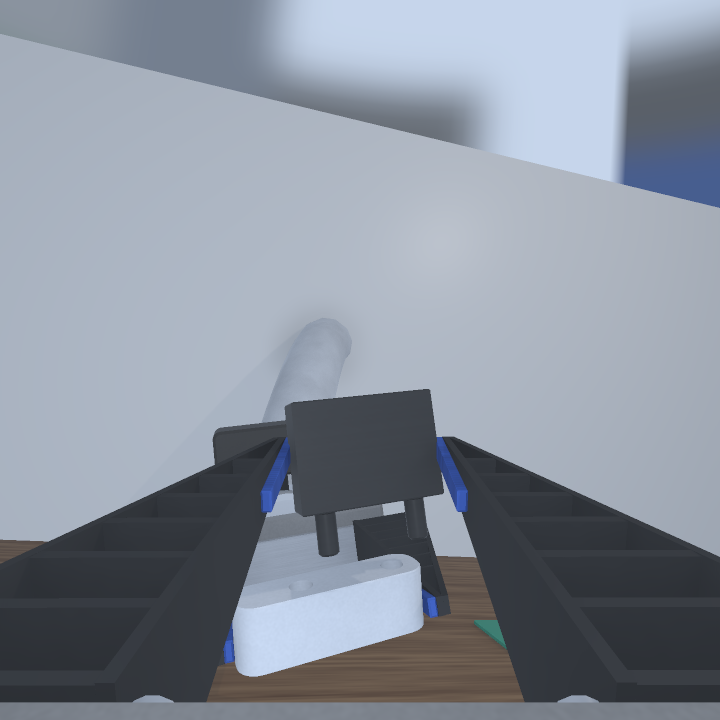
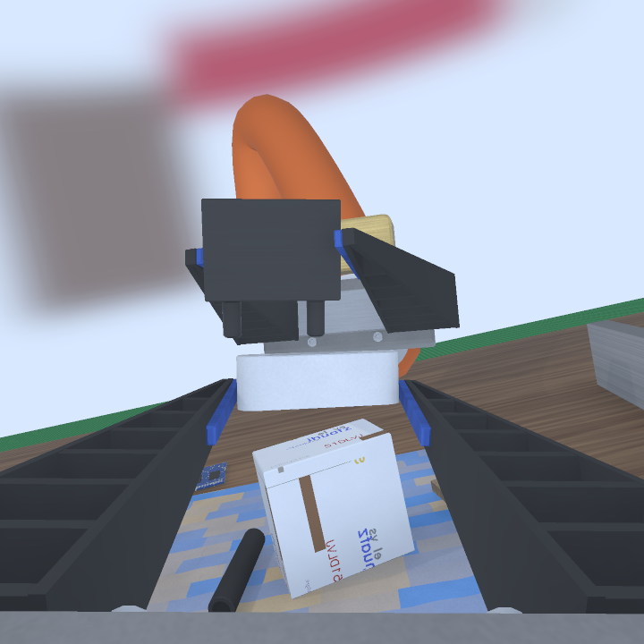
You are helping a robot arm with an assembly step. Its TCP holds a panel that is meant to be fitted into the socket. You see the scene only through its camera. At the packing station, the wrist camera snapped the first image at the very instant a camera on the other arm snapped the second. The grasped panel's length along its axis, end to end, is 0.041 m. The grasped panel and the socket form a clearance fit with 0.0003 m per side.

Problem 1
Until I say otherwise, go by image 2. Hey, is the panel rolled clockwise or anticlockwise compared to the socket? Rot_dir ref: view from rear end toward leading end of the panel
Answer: clockwise
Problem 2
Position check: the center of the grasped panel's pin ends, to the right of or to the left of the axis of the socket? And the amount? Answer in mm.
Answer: left, 8.6 mm
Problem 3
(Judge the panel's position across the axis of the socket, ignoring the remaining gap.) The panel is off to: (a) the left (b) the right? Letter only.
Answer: a
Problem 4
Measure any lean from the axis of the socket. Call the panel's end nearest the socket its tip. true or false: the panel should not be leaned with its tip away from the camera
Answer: true
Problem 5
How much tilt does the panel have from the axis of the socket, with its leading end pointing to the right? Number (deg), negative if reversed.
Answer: -1
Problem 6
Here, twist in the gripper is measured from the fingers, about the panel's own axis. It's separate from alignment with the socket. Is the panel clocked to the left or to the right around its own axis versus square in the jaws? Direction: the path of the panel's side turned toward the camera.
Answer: right
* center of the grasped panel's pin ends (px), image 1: (375, 546)
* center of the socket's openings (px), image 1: (347, 574)
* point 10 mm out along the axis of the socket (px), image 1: (345, 537)
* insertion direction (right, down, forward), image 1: [0.06, 1.00, 0.02]
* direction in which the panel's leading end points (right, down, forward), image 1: [0.12, 0.98, -0.13]
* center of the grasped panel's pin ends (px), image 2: (274, 336)
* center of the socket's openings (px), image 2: (302, 353)
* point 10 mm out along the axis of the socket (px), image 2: (301, 321)
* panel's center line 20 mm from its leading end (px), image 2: (273, 271)
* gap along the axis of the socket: 5.7 mm
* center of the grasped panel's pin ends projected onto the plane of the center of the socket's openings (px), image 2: (274, 354)
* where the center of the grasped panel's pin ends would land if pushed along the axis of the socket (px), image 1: (376, 566)
